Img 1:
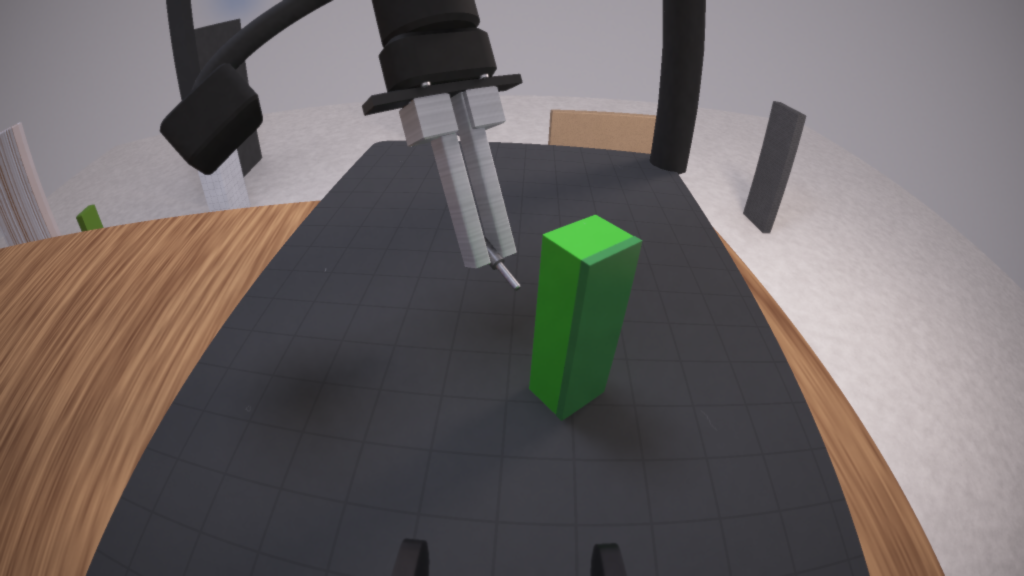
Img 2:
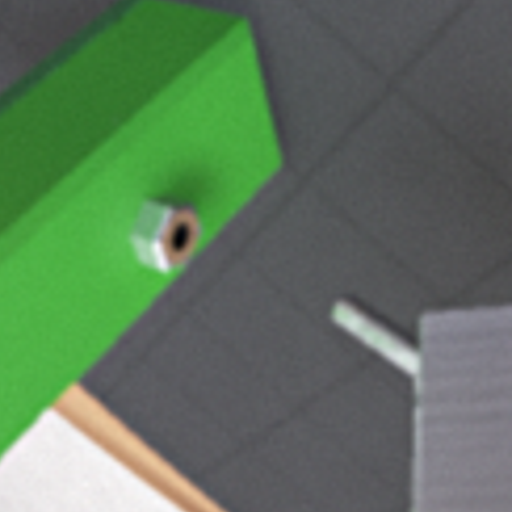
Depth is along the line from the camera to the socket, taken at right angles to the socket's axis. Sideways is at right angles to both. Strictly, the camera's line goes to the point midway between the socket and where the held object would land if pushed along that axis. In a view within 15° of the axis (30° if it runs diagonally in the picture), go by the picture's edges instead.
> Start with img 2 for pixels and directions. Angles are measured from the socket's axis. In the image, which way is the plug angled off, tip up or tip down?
Tip up
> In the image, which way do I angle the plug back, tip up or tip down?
Tip down
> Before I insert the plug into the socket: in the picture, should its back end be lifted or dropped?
Lifted
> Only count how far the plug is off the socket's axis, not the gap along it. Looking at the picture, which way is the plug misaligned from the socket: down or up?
Down
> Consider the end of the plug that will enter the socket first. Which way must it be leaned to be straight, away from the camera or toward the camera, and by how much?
Toward the camera, 11.3°
